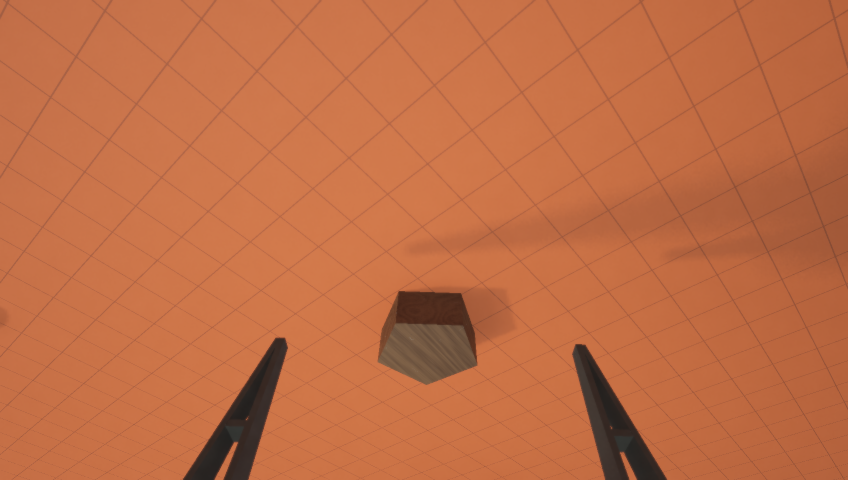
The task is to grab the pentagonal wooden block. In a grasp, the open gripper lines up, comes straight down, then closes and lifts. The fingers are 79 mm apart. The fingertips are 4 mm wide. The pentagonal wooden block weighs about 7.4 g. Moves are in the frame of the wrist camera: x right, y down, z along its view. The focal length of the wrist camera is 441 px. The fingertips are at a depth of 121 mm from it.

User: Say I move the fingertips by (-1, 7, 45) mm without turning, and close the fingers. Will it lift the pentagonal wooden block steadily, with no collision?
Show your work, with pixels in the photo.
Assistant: Open fingertips: (320, 333) and (529, 338)
Their height above the table: 2 mm
Way in: clear.
The fingers overlap it by 12 mm from their tips.
Width at the pads: 35 mm
Once gripped, the pads press on it head-on.
Weight: about 7.4 g
Center of mass: (428, 336), 6 mm horizontally from the middle of where it's gripped
The pads can hold that.
Answer: Yes.

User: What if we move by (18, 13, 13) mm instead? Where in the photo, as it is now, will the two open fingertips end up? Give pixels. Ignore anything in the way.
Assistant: (358, 375) and (618, 381)

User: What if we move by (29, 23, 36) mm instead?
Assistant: (399, 384) and (620, 389)
